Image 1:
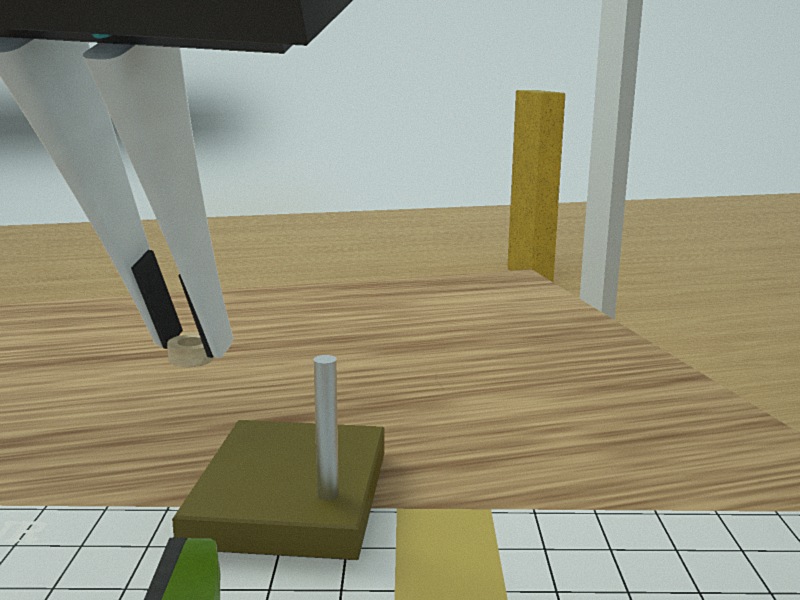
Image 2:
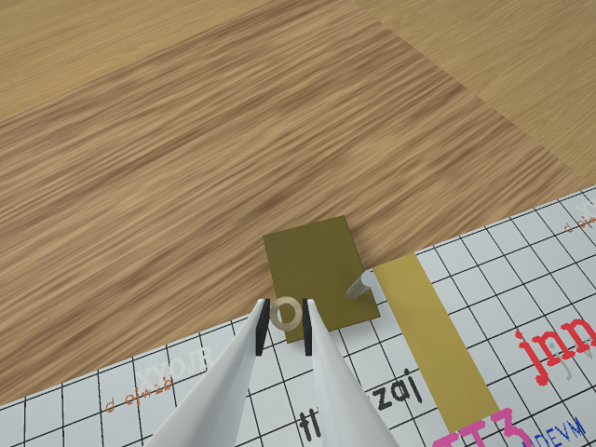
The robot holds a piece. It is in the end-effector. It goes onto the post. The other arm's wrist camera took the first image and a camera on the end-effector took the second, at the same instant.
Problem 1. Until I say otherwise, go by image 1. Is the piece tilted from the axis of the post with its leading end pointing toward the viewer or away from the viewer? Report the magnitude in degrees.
0°
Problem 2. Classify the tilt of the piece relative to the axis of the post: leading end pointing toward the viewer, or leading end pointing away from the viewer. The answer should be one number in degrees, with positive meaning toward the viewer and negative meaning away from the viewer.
0
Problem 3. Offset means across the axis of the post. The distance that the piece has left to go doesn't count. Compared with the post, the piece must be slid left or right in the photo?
Right
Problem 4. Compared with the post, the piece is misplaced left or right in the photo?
Left
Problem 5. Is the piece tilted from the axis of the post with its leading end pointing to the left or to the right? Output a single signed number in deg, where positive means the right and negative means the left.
-1
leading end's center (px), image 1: (191, 359)
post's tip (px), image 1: (325, 359)
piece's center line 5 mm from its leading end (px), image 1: (191, 345)
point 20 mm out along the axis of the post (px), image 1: (323, 303)
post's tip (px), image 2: (368, 278)
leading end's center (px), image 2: (286, 314)
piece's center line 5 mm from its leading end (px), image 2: (285, 313)
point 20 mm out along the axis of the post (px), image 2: (378, 270)
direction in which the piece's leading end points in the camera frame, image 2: [0.00, 0.39, 0.92]
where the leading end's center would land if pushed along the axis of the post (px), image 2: (286, 314)
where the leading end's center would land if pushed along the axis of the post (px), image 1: (191, 360)
